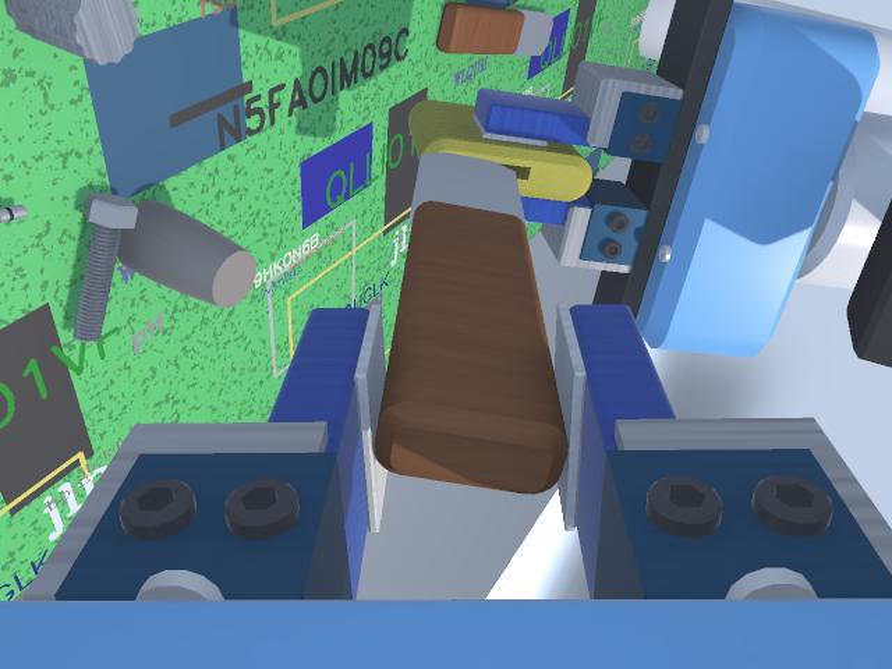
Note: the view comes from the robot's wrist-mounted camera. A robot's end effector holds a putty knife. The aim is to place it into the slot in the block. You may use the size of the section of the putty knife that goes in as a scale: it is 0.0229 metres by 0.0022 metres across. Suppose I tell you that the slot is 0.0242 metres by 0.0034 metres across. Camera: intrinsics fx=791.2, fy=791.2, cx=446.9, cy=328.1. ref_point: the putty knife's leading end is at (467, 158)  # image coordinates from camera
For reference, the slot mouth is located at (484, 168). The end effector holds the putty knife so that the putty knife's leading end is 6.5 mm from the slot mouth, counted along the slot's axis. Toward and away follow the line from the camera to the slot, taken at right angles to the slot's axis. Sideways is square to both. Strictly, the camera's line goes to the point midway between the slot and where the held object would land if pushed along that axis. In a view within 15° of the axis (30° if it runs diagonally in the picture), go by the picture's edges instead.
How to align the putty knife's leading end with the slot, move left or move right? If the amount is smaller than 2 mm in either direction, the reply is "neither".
Right
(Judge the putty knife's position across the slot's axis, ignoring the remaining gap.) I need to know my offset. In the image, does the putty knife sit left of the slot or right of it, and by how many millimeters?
Left of it, 3 mm
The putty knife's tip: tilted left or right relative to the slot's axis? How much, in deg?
6° right
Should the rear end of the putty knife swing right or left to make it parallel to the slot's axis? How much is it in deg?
6° right
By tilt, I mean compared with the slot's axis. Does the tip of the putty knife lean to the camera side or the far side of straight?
It leans to the far side, by 5°.
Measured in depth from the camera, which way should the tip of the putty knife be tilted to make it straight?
Toward the camera
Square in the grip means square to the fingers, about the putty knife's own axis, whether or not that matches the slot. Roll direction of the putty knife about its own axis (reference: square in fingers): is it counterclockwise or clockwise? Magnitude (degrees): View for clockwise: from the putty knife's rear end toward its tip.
12° clockwise
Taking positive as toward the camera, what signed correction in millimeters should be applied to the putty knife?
-7 mm
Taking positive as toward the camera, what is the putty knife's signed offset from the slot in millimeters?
+7 mm
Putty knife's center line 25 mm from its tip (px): (467, 189)
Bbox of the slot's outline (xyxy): [437, 155, 530, 180]
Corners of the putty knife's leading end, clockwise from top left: (443, 151), (491, 160), (490, 165), (443, 156)
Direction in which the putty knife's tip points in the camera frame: [0.02, -0.46, 0.89]
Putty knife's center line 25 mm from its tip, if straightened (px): (483, 190)
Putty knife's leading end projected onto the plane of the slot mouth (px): (463, 151)
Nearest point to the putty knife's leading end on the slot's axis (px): (488, 175)
